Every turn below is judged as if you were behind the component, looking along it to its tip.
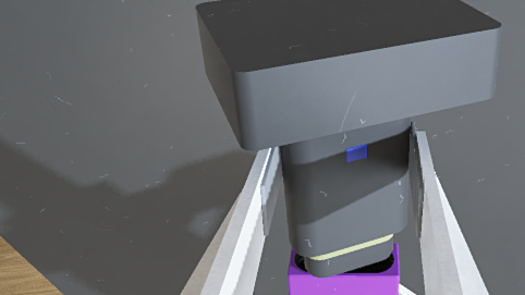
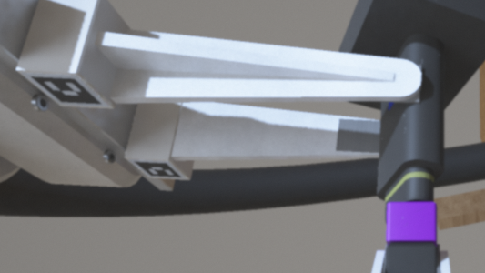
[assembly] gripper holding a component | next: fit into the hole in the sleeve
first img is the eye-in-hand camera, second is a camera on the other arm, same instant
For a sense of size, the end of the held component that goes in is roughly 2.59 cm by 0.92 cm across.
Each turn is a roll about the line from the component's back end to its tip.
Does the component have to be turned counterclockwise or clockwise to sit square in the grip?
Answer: clockwise
